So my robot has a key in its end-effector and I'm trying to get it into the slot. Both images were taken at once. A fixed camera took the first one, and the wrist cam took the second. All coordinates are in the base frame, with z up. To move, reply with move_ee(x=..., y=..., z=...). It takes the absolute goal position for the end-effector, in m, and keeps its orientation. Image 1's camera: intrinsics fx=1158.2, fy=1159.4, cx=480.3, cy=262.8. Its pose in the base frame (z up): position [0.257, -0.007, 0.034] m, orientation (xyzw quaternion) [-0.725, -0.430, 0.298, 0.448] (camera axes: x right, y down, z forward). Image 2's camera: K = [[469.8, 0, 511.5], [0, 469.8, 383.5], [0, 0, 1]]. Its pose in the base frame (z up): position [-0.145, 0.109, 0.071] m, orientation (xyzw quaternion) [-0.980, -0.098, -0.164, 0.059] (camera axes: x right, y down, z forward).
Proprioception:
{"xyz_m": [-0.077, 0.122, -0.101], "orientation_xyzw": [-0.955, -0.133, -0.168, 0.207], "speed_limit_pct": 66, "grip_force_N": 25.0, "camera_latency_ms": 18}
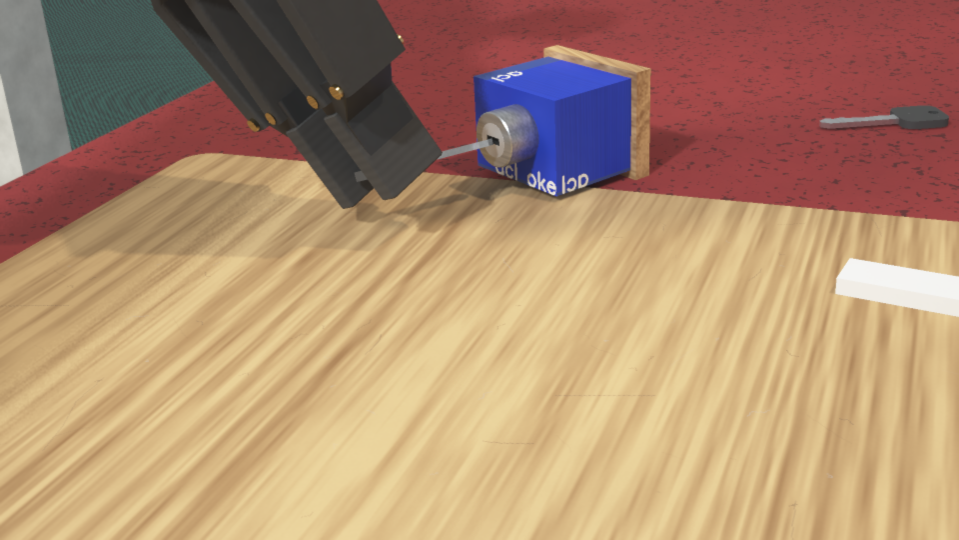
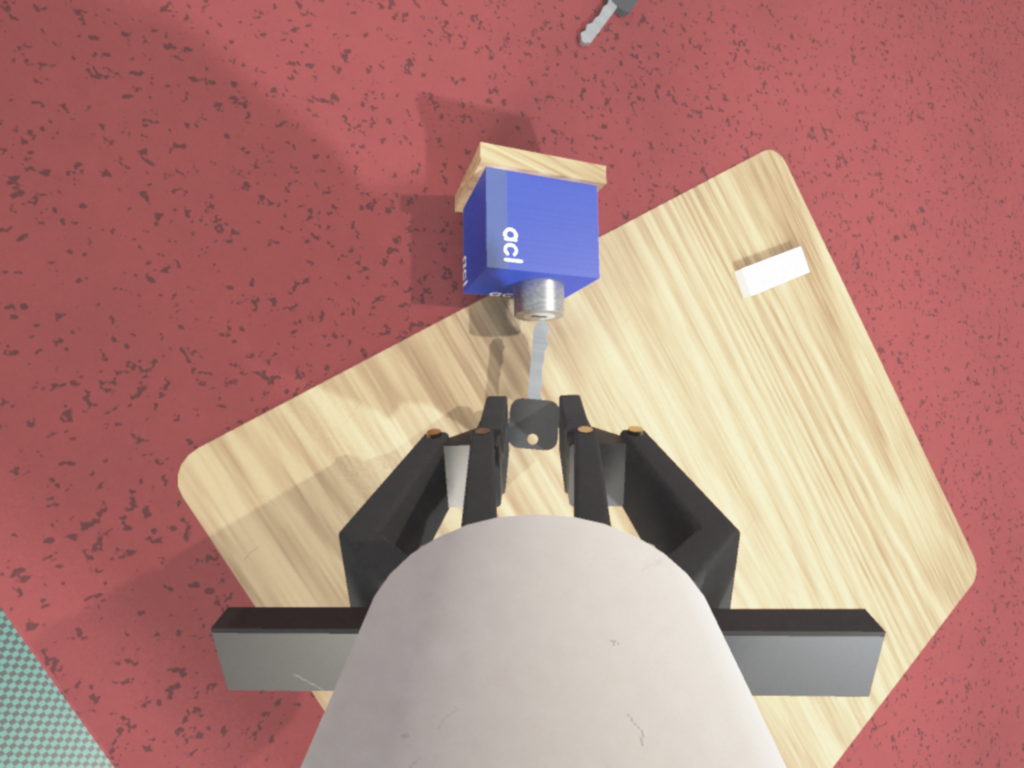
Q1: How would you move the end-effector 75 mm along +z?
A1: move_ee(x=-0.077, y=0.122, z=-0.026)
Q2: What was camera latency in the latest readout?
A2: 18 ms
